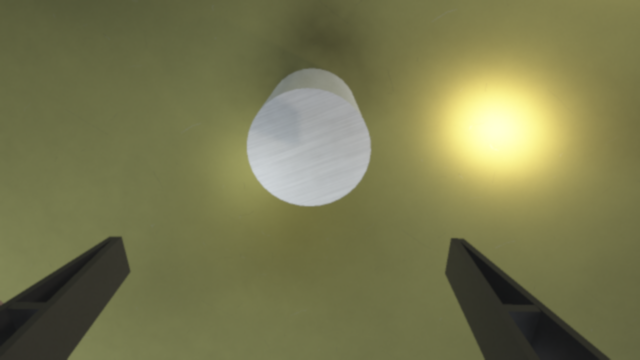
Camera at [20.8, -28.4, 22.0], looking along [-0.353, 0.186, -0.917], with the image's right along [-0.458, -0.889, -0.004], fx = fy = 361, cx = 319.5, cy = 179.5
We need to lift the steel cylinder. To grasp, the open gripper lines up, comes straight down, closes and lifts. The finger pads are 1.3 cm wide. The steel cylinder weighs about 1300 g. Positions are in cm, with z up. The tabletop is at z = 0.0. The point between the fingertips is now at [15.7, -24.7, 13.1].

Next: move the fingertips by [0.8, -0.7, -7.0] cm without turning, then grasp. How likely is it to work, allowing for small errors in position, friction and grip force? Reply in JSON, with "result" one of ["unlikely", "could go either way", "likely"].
{"result": "likely"}

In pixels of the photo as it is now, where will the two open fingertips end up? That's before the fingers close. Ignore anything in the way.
[202, 145] and [408, 146]

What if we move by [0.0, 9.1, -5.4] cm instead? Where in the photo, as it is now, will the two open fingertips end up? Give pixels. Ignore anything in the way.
[32, 260] and [229, 261]

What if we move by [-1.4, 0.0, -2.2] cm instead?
[181, 247] and [441, 248]

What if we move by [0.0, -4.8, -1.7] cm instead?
[273, 164] and [577, 166]

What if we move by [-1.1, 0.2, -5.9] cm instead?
[202, 197] and [410, 198]

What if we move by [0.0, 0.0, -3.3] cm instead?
[169, 203] and [420, 204]

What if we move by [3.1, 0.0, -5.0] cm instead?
[138, 120] and [380, 121]

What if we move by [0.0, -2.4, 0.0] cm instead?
[193, 222] and [529, 223]
